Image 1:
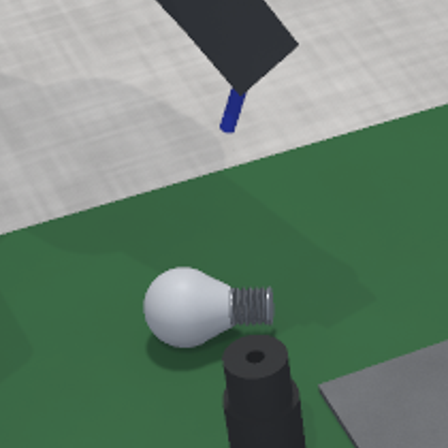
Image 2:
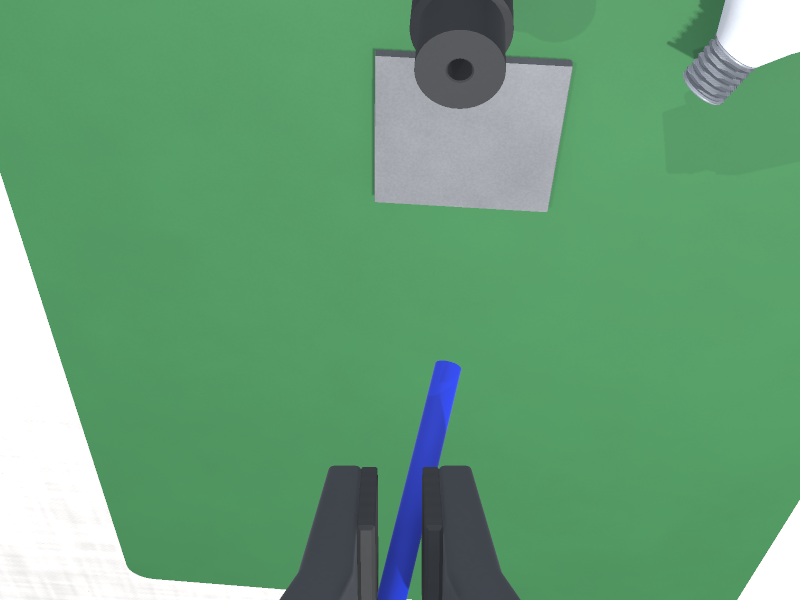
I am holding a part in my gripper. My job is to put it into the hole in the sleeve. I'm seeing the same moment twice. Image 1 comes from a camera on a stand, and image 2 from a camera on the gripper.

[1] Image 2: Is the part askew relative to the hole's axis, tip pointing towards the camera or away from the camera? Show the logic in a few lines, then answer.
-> If it were straight, the part would be seen about 50° from end-on
It's seen about 68° from end-on
Its back end leans 68 - 50 = 18° away from the camera, so its tip points towards the camera
=> Towards
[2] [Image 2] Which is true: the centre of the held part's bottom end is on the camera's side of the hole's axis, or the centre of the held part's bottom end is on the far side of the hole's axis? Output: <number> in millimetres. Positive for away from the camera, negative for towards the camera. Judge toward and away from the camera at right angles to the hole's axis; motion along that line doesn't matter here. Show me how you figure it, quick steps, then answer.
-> Image 2: tip at (448, 366), hole at (459, 70)
Image 1: tip at (227, 128), hole at (255, 356)
Let g be the gap along the axis, d the offset away from image 2's camera, and s the offset to the right in image 2
s ≈ -0.1 mm
In image 2 it looks 47.0 mm out along the axis: 0.54 g + 0.84 d = 47.0
In image 1 it looks 1.2 mm across the axis (right is positive): 0.95 d - 0.32 s = 1.2
Solving: g = 85.1 mm, d = 1.2 mm
=> 1.2
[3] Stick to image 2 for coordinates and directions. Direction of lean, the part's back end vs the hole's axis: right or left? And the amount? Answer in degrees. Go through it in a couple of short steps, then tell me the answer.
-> Tip at (448, 366)
30 mm back along its center line: (404, 546)
If it were straight, that would be at (442, 528)
The difference has a component of 38.1 px left
At about 6.84 px/mm, that's 38.1 / 6.84 = 5.6 mm
Its back end leans asin(5.6 / 30) = 11° that way, so its tip points right
=> 11 degrees left
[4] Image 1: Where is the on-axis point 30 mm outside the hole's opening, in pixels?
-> (244, 281)
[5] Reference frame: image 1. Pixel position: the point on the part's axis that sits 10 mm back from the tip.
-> (236, 100)
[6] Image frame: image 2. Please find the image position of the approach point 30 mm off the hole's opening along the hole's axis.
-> (456, 154)
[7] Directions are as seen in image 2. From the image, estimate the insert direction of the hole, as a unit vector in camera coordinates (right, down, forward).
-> [0.06, -0.72, 0.69]
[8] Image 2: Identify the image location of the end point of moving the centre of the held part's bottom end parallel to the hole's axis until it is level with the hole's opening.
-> (459, 75)
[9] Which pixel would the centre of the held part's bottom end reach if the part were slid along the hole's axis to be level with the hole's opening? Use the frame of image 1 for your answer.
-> (258, 355)
